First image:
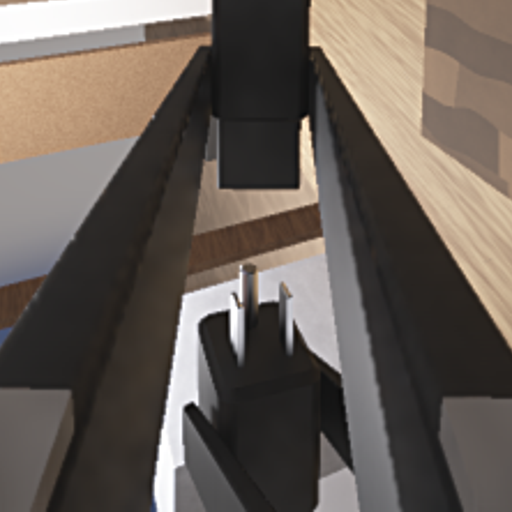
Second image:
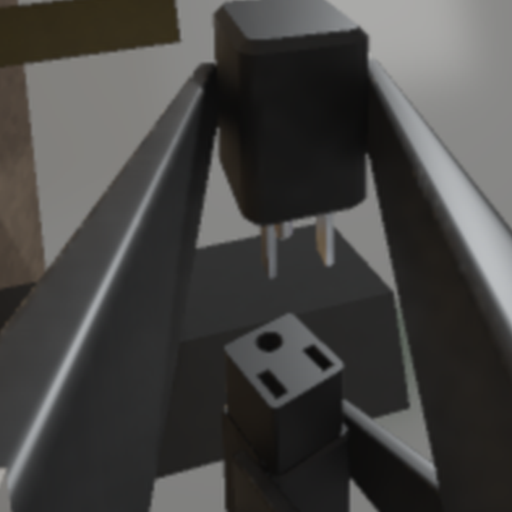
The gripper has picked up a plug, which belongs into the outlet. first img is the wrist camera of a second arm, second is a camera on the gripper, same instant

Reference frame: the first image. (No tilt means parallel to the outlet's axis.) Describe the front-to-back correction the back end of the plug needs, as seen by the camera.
Leaning away from the camera

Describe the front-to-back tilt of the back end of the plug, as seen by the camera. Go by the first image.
Leaning toward the camera

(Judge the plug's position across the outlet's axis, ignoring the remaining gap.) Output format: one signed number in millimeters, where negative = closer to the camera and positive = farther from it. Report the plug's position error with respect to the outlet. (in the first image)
-2.8
